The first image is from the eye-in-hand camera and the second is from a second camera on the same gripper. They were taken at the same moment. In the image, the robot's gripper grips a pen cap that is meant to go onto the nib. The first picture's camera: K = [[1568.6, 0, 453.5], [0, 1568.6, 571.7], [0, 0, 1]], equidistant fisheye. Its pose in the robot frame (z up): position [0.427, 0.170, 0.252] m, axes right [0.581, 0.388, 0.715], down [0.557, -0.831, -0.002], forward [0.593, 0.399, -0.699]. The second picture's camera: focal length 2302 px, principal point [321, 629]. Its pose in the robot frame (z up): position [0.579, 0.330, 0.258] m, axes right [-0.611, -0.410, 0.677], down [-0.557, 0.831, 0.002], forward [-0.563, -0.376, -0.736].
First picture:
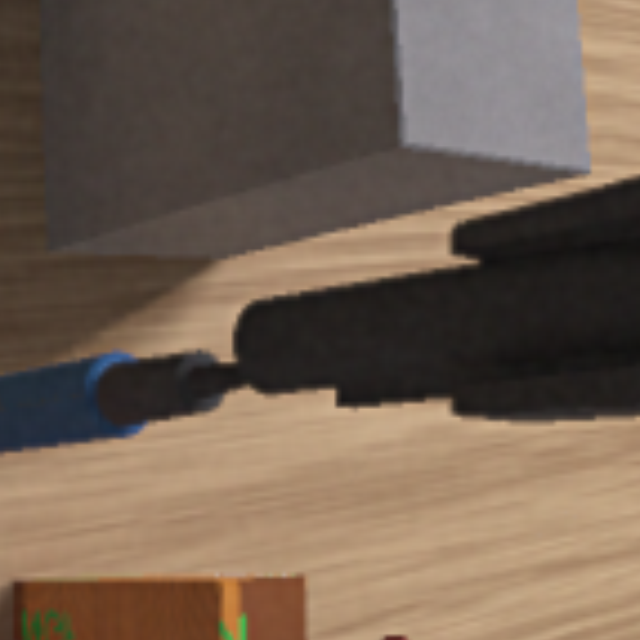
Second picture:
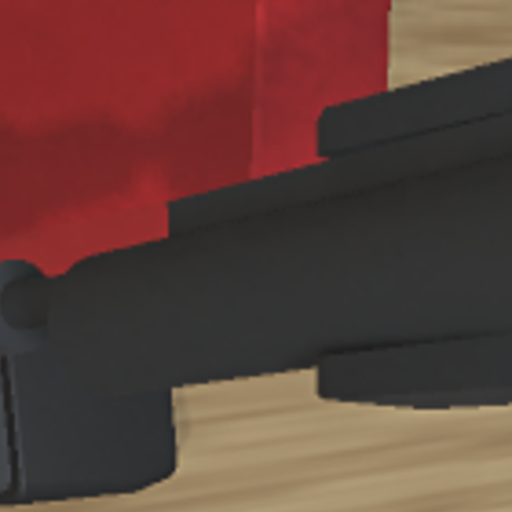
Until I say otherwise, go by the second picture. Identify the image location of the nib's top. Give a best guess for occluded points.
[103, 290]
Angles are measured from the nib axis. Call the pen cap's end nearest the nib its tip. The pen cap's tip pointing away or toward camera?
away
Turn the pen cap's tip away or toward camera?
toward
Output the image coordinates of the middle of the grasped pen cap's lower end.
[107, 325]
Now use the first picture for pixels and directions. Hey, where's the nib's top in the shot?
[260, 372]
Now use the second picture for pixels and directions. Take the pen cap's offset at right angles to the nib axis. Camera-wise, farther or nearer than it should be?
Nearer
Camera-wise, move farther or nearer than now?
Farther
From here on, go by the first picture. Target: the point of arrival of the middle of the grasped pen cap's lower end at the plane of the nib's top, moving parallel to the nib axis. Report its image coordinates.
[261, 348]
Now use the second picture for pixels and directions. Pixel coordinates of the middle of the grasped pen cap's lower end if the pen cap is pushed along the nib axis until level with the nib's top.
[102, 326]
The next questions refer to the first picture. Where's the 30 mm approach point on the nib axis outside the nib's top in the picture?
[454, 343]
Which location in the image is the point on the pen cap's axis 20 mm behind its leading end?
[403, 327]
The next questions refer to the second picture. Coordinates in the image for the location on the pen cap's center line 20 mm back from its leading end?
[258, 296]
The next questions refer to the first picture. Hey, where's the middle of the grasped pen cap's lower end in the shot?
[265, 347]
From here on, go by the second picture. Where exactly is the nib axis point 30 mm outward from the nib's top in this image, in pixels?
[375, 243]
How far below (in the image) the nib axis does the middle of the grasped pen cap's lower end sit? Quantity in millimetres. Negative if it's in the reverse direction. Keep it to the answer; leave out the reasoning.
2.6
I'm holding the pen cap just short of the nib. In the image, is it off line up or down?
down
